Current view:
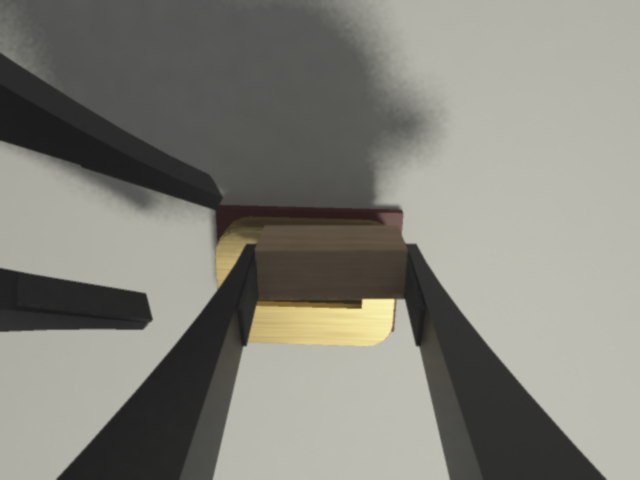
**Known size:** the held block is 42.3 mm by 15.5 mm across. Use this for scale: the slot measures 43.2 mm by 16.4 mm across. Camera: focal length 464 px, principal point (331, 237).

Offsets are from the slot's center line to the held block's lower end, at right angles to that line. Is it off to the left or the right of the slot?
right

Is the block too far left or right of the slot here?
right

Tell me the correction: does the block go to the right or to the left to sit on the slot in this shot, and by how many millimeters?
To the left, 8.3 millimeters

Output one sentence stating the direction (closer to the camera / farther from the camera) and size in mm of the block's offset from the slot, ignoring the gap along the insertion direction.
The block is 19.1 mm closer to the camera.

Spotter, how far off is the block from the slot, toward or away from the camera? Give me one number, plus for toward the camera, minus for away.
+19.1 mm

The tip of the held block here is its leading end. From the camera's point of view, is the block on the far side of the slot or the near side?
The near side
